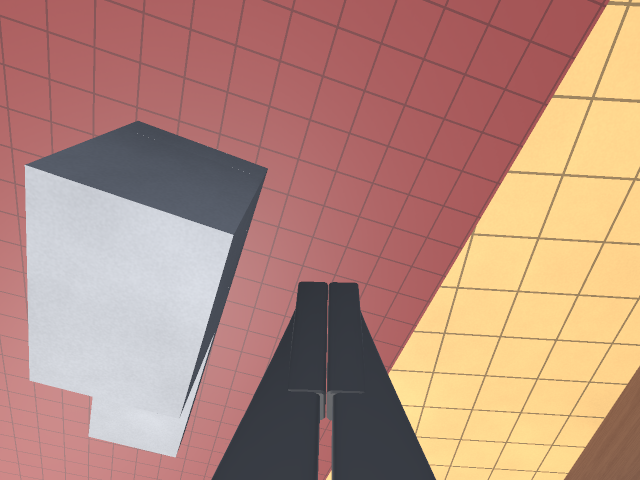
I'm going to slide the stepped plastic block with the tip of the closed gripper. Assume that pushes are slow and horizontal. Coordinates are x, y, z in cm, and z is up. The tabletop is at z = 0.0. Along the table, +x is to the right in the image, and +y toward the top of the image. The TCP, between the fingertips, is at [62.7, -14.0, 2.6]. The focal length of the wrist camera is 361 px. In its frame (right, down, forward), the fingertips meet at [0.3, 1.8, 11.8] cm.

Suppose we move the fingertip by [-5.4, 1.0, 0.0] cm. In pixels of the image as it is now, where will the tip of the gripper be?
[158, 268]

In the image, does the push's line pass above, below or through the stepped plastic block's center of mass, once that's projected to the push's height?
Above it

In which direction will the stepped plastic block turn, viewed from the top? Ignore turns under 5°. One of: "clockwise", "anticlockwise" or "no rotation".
anticlockwise
